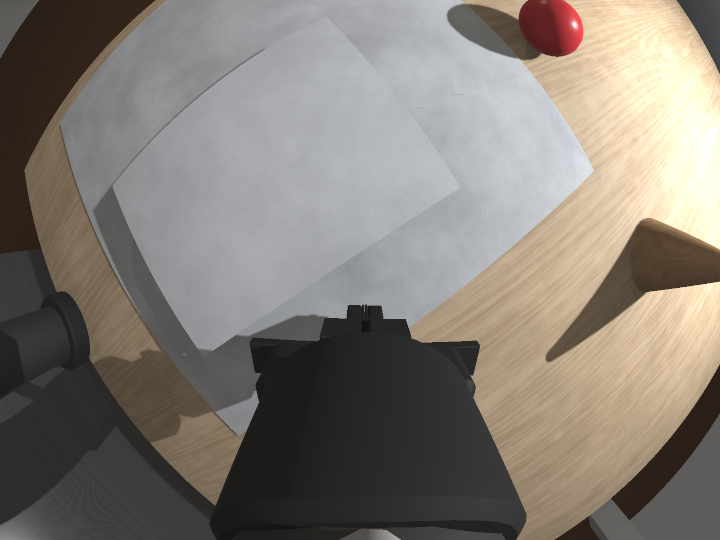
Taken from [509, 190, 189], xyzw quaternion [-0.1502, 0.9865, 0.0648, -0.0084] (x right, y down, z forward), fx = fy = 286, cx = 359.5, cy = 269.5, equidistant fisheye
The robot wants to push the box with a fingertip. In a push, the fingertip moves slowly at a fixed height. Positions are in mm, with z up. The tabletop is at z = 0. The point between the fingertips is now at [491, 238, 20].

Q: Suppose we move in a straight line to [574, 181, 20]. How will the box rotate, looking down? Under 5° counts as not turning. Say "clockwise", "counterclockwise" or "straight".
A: straight

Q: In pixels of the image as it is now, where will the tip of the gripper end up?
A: [263, 189]

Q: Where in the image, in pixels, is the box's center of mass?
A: [258, 179]
